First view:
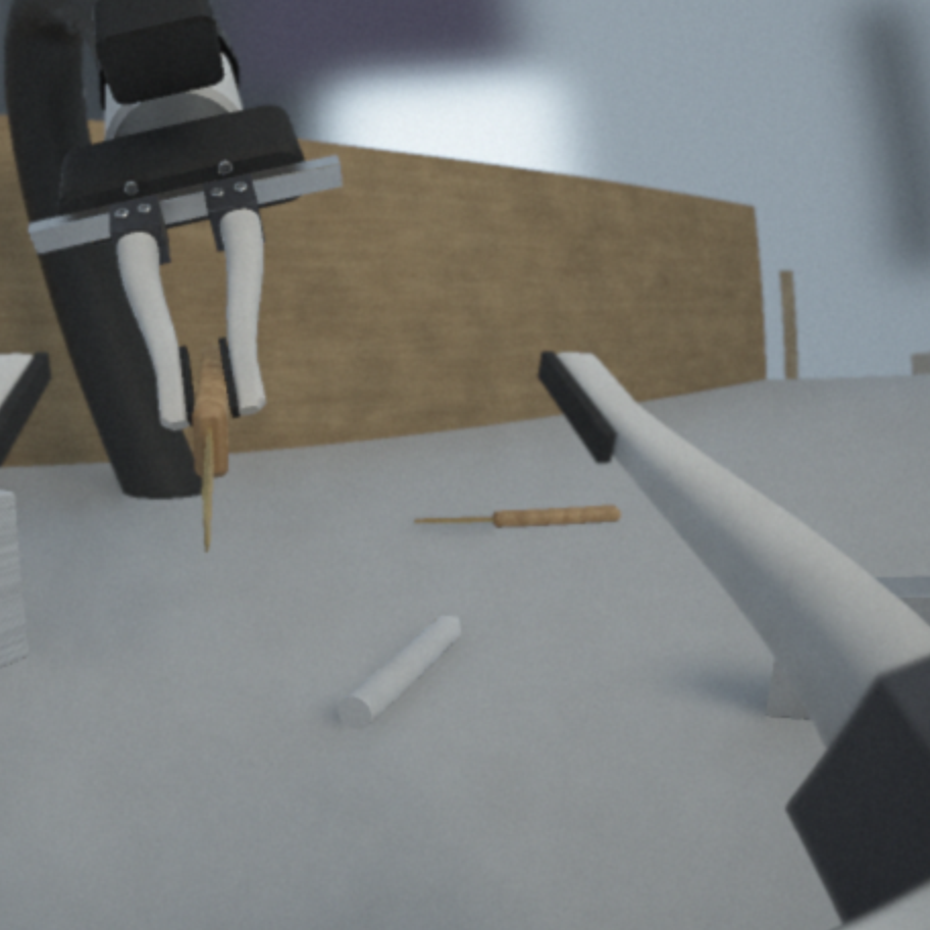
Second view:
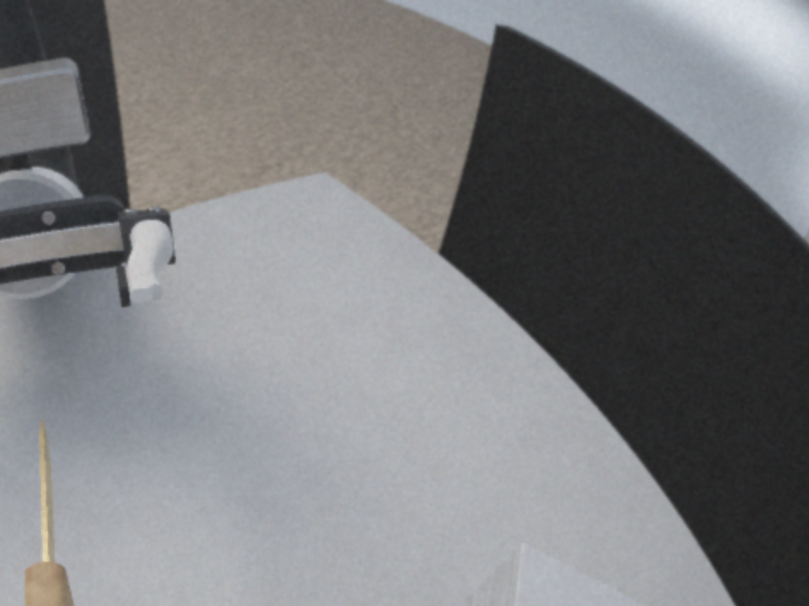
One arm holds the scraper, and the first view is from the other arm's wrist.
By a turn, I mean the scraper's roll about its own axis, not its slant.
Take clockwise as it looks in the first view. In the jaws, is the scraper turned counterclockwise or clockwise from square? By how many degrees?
11° clockwise
